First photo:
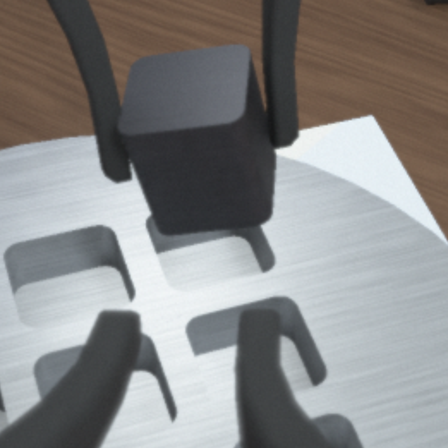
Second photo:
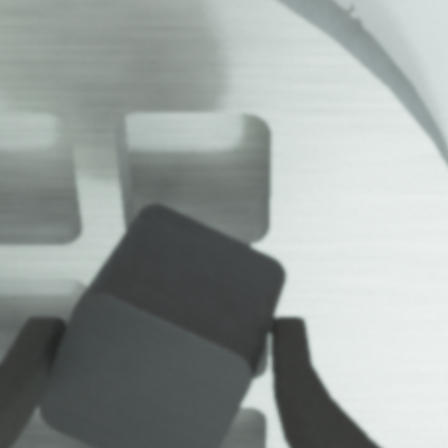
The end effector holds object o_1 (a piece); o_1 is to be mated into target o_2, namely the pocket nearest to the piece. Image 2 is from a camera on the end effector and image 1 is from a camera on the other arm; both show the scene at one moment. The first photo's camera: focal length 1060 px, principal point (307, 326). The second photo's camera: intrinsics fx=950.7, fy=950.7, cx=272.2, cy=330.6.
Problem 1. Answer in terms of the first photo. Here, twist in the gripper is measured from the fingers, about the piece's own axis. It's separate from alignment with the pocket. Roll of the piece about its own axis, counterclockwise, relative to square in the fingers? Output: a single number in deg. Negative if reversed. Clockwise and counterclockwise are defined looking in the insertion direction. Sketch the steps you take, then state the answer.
Across its leading end, its midline runs from (161, 196) to (275, 184)
Square in the fingers, that would run from (163, 211) to (271, 169)
So it's rolled about 23° clockwise
Final answer: -23

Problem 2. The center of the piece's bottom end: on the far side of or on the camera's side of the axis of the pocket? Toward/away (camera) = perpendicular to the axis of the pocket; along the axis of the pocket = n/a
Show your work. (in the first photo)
The first photo: leading end at (217, 190), pocket at (209, 241)
The second photo: leading end at (191, 294), pocket at (195, 182)
Let g be the gap along the axis, d the offset away from the first photo's camera, and s the offset to the right in the first photo
s ≈ 2.0 mm
In the first photo it looks 10.8 mm out along the axis: 0.67 g + 0.74 d = 10.8
In the second photo it looks 17.4 mm out along the axis: 0.51 g - 0.84 d + 0.16 s = 17.4
Solving: g = 23.1 mm, d = -6.3 mm
Final answer: camera's side

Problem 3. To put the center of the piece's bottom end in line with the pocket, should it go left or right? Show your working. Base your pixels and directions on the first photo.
Leading end at (217, 190), pocket at (209, 241)
Gap along the axis ≈ 23.0 mm
Pushed straight in, it lands at (218, 261)
Its miss has a component of 8.5 px right
Scale that way ≈ 4.31 px/mm
Offset = 8.5 / 4.31 = 2.0 mm
Final answer: left

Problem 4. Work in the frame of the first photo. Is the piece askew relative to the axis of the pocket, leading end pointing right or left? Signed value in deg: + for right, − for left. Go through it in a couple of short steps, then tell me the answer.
Leading end at (217, 190)
20 mm back along its center line: (194, 116)
If it were straight, that would be at (216, 118)
The difference has a component of 22.4 px left
At about 5.04 px/mm, that's 22.4 / 5.04 = 4.4 mm
Its rear end leans asin(4.4 / 20) = 13° that way, so its leading end points right
Final answer: 13

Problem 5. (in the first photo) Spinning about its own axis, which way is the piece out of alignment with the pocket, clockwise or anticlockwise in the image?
It's out clockwise.
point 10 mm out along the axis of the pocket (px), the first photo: (209, 211)
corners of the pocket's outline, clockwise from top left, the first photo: (141, 214), (245, 191), (280, 268), (171, 295)
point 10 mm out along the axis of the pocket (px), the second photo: (193, 214)
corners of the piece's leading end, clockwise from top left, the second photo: (144, 195), (295, 266), (234, 383), (96, 320)
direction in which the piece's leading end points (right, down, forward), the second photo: [0.17, -0.53, 0.83]
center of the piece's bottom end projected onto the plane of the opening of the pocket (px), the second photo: (197, 214)

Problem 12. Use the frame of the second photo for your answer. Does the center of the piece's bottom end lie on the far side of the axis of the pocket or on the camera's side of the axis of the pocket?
far side

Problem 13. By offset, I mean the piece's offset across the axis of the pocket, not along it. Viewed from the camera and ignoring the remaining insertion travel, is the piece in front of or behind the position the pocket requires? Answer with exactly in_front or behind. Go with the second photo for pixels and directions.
behind
